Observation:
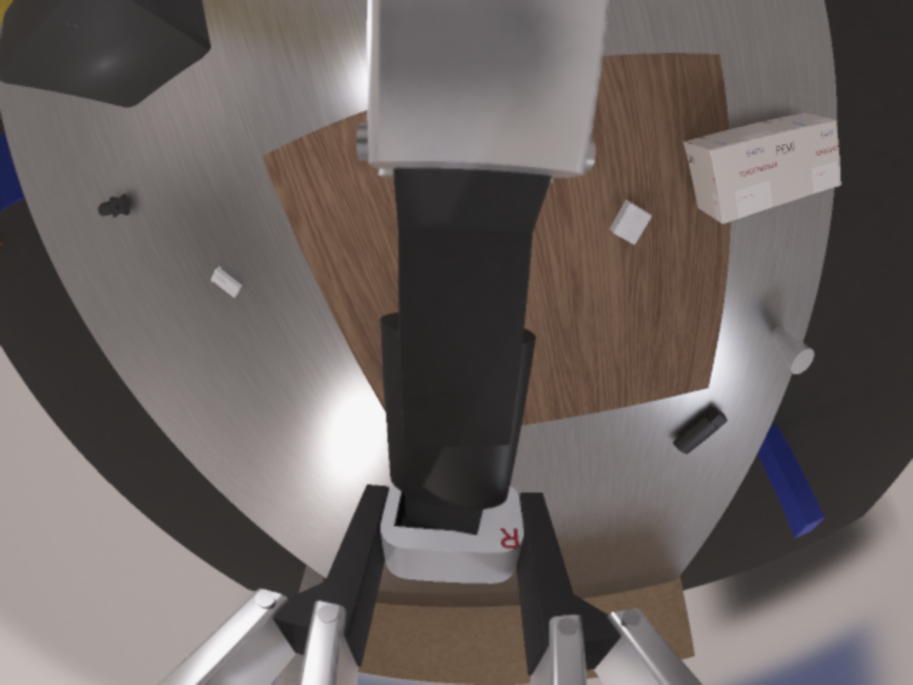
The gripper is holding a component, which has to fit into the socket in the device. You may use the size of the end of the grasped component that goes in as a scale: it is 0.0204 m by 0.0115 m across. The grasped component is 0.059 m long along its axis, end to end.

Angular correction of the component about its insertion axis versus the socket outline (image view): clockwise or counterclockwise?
counterclockwise
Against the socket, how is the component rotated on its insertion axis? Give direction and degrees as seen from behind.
Clockwise 11°
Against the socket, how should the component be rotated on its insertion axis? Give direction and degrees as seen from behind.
Anticlockwise 11°
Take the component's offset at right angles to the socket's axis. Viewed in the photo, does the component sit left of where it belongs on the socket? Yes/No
No
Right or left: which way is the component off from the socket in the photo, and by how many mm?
Right, 3 mm
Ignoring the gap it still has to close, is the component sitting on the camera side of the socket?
Yes
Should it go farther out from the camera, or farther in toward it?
Farther out from the camera, 2 mm.
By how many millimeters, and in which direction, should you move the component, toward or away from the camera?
2 mm away from the camera
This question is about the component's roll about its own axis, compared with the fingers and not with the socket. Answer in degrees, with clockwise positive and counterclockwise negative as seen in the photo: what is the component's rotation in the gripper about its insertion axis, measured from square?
+16°
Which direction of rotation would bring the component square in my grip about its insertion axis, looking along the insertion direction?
Counterclockwise
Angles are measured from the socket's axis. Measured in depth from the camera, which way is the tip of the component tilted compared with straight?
Away from the camera
